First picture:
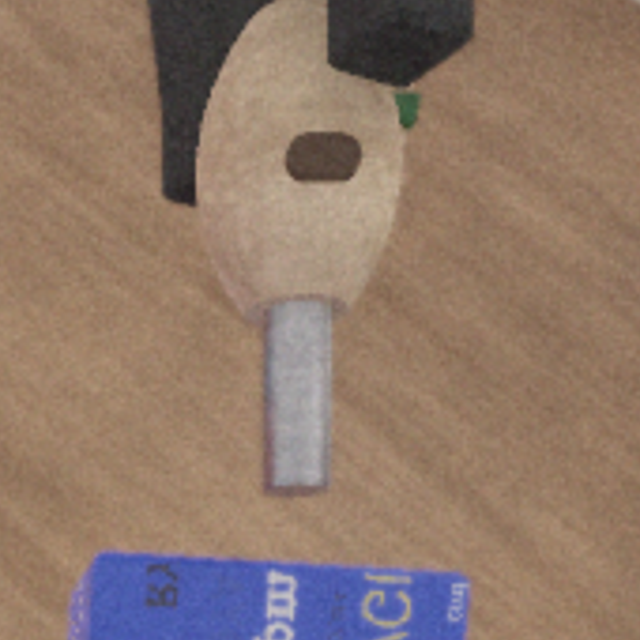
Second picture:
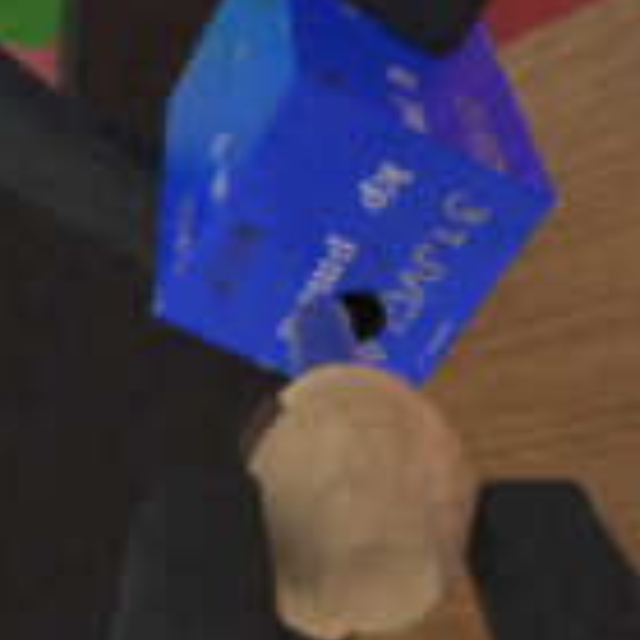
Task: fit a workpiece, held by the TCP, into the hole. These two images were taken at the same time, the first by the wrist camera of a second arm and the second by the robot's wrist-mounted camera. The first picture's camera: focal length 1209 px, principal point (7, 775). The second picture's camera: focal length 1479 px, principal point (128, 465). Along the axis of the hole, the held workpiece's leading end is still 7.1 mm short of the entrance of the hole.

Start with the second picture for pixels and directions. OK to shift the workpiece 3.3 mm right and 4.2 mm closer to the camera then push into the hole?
Not yet. That move goes the wrong way. Swing the workpiece's tail end 3.5 degrees left, pivoting on its tip. Shift the workpiece 3.3 mm right and 4.2 mm farther from the camera. Then slide it straight in.
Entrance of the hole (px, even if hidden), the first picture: (291, 589)
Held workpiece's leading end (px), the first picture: (296, 491)
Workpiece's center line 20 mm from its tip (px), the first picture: (296, 235)
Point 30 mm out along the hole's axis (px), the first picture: (317, 222)
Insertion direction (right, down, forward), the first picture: [-0.06, 1.00, 0.05]
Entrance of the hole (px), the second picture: (355, 317)
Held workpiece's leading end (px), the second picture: (317, 322)
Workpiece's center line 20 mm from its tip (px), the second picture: (347, 451)
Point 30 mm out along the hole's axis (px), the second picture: (385, 521)
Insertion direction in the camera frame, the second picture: [0.05, -0.59, 0.81]
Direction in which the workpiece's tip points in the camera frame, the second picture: [-0.01, -0.56, 0.83]
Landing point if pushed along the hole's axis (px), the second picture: (313, 282)
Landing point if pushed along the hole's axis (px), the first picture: (289, 581)
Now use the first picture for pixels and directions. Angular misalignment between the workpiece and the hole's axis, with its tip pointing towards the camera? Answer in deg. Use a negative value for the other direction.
1.1
